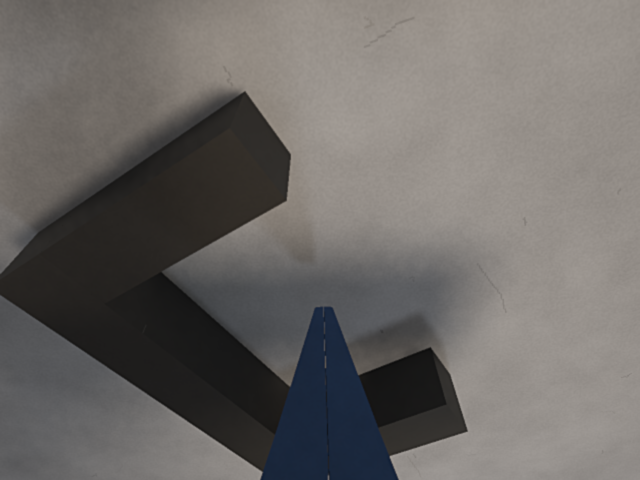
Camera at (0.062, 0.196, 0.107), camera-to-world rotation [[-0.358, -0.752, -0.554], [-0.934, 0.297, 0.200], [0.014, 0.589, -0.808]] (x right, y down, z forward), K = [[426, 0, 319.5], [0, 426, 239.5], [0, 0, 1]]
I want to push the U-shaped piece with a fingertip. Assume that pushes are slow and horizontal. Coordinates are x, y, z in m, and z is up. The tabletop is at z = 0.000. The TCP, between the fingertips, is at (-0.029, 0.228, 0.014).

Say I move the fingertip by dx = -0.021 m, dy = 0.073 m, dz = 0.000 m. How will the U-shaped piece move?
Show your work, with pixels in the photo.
The push goes from (323, 313) to (159, 402).
In the photo, it goes mostly left.
The center of mass is at (245, 352). Projected to the push's height, it's at (244, 356).
The push's line passes through the center of mass.
Pushing left, through the center of mass, slides it with almost no turn.
Answer: It slides along with almost no turn.

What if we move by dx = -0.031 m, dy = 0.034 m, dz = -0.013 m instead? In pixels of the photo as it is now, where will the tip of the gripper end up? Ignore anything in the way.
(270, 364)

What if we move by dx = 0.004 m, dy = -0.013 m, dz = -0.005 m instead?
(357, 281)

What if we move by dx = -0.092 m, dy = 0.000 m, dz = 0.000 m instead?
(399, 454)

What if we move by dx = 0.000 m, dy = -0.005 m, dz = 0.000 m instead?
(340, 308)
